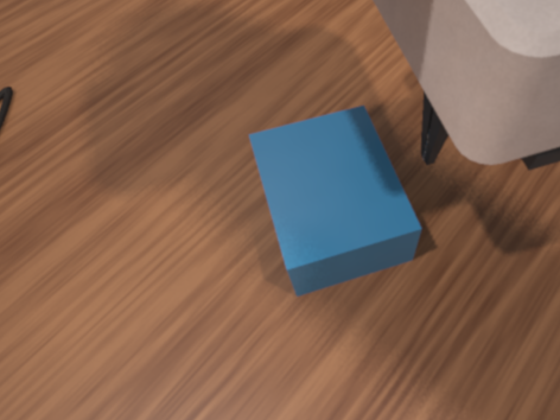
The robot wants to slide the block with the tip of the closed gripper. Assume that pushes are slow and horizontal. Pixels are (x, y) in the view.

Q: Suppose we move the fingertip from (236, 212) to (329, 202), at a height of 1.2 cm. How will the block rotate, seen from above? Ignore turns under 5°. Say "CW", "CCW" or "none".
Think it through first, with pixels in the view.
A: In the view, it goes mostly right.
The center of mass is at (331, 198).
The push's line passes through the center of mass.
Pushing right, through the center of mass, slides it with almost no turn.
Answer: none
